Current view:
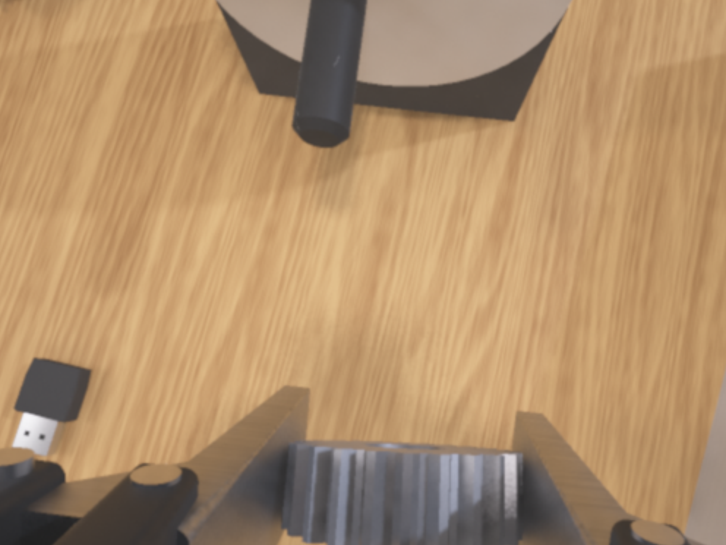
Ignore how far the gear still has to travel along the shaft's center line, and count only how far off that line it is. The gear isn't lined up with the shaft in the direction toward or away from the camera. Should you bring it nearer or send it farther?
Farther

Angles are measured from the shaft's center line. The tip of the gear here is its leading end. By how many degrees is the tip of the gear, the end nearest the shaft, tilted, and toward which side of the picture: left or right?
3° to the left

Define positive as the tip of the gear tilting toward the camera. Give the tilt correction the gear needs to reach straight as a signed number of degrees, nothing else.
4

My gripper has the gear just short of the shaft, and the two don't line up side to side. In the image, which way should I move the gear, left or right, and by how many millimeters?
Left, 23.6 mm

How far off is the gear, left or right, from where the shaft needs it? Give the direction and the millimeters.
23.6 mm right
